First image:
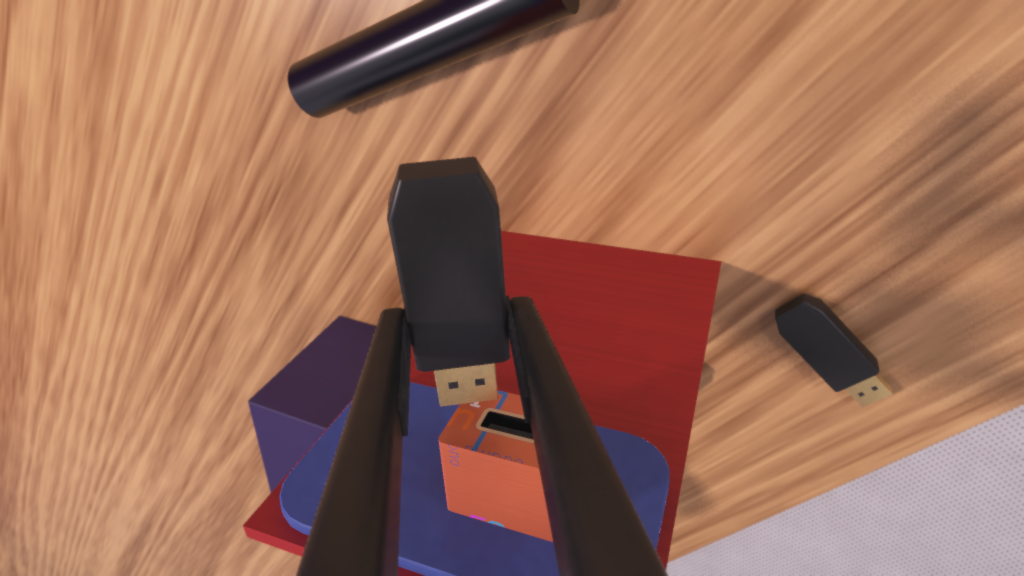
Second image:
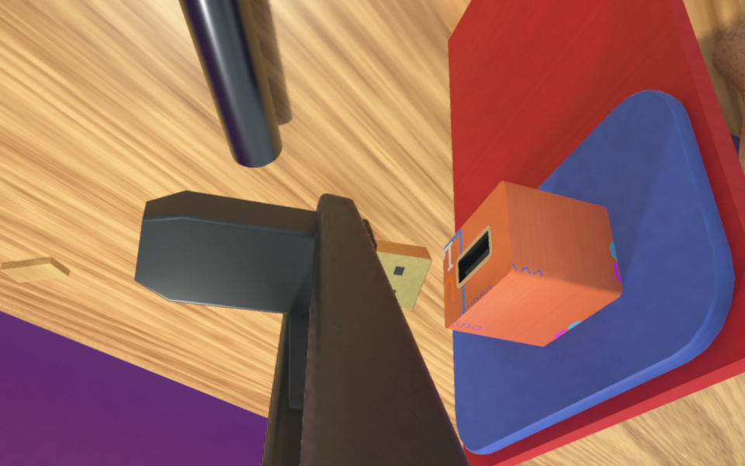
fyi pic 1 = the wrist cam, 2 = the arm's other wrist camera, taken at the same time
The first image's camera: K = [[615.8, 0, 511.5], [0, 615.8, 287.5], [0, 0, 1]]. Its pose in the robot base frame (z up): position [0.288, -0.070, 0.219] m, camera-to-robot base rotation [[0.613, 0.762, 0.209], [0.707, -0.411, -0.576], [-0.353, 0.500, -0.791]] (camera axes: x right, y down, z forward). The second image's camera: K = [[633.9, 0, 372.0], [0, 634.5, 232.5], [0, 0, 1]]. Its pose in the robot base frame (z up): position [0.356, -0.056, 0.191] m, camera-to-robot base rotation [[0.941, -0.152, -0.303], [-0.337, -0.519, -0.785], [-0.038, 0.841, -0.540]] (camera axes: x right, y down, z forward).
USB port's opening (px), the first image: (511, 425)
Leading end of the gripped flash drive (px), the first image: (468, 395)
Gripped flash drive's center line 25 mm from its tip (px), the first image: (455, 299)
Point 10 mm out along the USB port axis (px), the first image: (510, 388)
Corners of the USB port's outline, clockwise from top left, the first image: (488, 410), (543, 423), (536, 440), (479, 426)
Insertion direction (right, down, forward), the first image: [0.03, 0.85, 0.52]
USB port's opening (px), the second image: (473, 257)
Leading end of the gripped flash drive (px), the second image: (419, 279)
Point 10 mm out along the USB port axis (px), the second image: (423, 247)
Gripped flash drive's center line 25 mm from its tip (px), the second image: (292, 261)
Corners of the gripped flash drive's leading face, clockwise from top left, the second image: (427, 246), (433, 260), (413, 310), (407, 296)
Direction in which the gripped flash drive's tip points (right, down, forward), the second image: [0.94, 0.15, 0.30]
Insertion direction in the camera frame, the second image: [0.94, 0.21, 0.26]
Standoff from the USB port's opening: 7 mm
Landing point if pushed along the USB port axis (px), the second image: (453, 285)
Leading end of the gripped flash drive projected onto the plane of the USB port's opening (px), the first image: (471, 421)
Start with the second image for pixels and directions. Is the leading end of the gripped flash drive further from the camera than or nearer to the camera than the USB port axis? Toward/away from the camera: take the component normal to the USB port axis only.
Further
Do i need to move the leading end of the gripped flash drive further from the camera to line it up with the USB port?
No
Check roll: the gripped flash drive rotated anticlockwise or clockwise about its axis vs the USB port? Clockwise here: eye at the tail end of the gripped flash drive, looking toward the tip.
Anticlockwise
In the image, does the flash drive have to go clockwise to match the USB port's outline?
Yes.
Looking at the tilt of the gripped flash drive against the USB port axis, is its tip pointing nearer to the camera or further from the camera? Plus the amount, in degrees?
3° further
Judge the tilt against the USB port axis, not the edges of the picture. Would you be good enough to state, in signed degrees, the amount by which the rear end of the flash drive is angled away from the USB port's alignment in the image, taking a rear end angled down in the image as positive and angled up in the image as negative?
+3°
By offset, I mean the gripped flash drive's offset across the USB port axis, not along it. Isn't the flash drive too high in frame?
No
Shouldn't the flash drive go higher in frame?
Yes
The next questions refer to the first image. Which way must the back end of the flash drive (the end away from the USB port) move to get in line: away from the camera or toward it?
Away from the camera
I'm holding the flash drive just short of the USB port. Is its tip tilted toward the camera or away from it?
Away from the camera.
